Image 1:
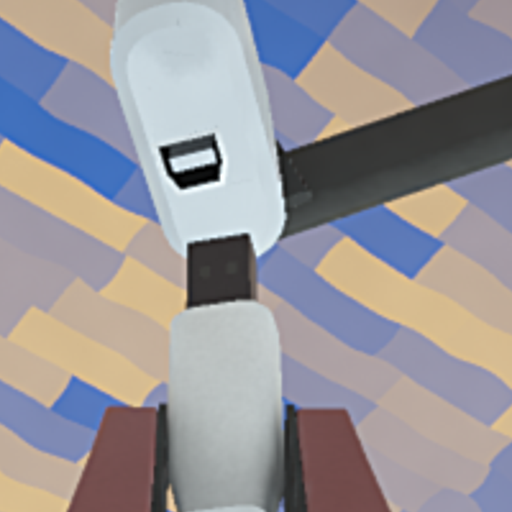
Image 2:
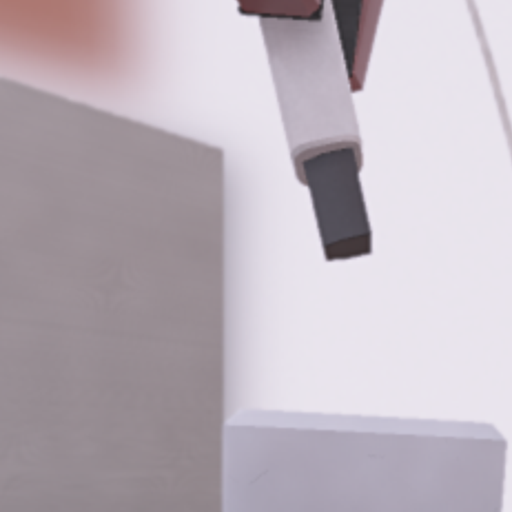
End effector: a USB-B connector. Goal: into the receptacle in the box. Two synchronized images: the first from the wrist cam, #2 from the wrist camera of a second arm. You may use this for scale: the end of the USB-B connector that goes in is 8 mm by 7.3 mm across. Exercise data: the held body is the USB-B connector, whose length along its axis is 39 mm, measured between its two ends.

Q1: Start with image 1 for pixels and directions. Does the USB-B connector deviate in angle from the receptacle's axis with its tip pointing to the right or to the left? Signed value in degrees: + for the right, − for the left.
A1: 2
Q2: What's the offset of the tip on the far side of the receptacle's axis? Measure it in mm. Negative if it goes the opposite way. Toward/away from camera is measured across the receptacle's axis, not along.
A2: 1.1
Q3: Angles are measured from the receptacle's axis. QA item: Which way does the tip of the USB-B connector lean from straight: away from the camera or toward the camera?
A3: The tip leans 16° toward the camera.
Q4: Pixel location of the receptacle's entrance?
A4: [193, 163]
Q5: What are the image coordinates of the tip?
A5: [224, 254]
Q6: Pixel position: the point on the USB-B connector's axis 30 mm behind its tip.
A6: [226, 456]
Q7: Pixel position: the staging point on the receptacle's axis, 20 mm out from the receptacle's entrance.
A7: [194, 234]
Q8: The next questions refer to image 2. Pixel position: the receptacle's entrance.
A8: [356, 417]
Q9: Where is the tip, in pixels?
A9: [348, 250]
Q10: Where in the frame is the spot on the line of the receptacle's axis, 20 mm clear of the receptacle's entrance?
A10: [361, 281]
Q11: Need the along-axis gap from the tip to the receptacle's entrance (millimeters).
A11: 23.5 mm
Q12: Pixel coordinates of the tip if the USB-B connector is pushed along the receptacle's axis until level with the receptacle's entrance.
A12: [342, 415]
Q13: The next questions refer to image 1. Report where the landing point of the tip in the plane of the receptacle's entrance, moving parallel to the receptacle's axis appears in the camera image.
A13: [219, 168]
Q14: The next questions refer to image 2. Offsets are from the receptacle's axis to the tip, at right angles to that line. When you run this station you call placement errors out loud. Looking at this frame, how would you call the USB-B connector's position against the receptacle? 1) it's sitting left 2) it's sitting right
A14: 1
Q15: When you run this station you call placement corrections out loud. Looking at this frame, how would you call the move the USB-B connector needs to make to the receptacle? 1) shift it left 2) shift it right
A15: 2
